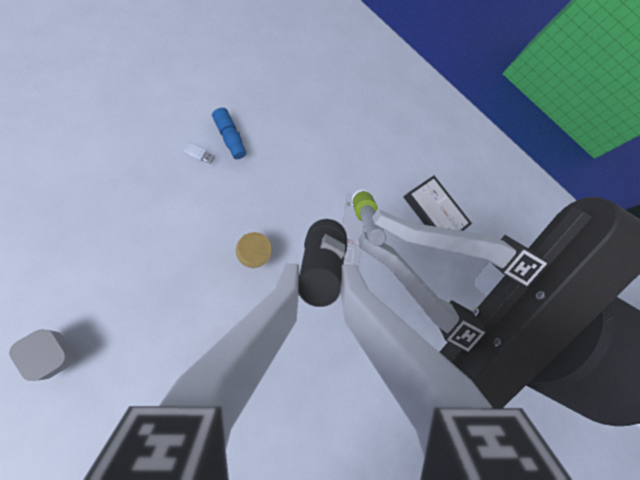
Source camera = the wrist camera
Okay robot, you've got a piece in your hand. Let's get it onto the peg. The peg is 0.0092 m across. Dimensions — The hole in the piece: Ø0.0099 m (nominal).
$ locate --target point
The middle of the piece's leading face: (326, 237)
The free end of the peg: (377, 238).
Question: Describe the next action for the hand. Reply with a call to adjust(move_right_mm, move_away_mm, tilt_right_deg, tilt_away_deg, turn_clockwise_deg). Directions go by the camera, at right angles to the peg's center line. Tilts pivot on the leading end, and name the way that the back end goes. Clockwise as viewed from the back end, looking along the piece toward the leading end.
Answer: adjust(25.4, 5.9, 3, 1, 0)
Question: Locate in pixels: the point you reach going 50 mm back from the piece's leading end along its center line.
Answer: (319, 284)
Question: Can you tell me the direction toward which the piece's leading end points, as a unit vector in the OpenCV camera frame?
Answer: [0.07, -0.35, 0.93]
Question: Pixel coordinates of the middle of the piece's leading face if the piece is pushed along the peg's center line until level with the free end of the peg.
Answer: (326, 236)
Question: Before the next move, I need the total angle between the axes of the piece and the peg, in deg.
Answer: 3°
